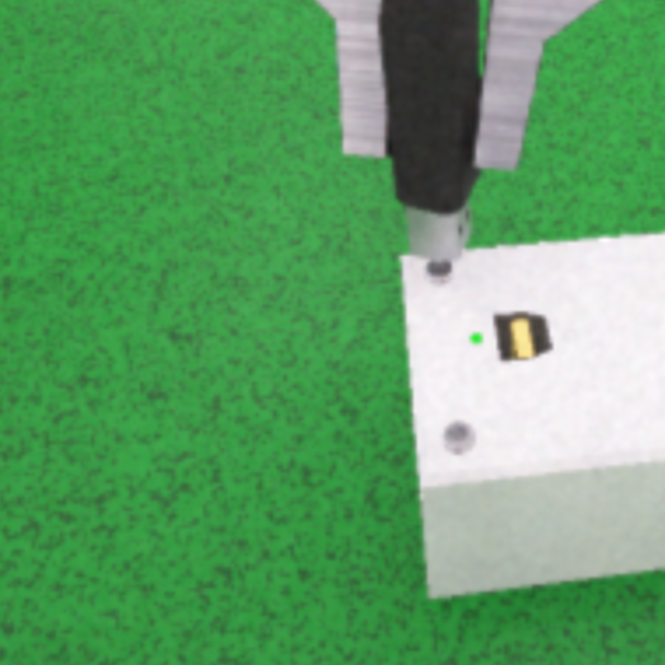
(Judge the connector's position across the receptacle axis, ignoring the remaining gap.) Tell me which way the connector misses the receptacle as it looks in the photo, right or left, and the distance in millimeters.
Left, 12.3 millimeters
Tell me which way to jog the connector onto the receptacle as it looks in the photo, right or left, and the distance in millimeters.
Right, 12.3 millimeters
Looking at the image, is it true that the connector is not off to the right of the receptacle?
Yes
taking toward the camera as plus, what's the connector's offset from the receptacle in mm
-15.4 mm
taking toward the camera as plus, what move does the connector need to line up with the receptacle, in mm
+15.4 mm
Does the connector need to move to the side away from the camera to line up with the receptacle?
No
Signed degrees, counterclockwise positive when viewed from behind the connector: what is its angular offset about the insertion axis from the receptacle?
-26
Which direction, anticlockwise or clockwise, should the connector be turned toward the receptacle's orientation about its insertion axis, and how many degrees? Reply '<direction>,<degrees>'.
anticlockwise,26
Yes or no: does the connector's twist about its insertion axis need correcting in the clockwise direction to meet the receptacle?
No
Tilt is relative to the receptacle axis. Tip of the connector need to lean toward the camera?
No
